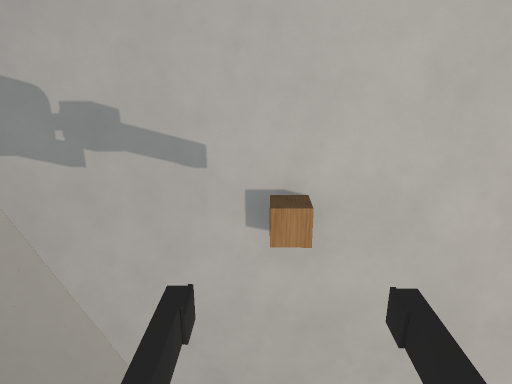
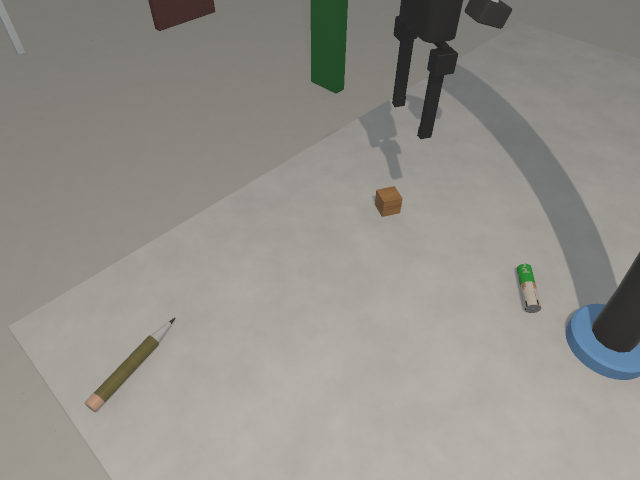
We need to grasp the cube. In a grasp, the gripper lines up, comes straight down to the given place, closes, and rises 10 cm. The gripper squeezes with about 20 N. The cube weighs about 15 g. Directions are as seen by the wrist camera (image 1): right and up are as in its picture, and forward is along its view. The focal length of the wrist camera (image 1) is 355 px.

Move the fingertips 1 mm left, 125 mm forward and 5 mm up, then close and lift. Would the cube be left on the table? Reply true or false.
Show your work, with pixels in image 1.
Open fingertips: (223, 240) and (321, 241)
Their height above the table: 22 mm
Way in: clear.
The fingers overlap it by 7 mm from their tips.
Width at the pads: 29 mm
Once gripped, the pads press on it about 5° from head-on.
Weight: about 15 g
Center of mass: (290, 220), 12 mm horizontally from the middle of where it's gripped
The pads can hold that.
Answer: false

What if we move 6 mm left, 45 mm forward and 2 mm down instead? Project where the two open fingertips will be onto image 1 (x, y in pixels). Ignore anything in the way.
(198, 277) and (340, 279)

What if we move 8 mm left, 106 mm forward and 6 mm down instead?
(210, 261) and (315, 262)
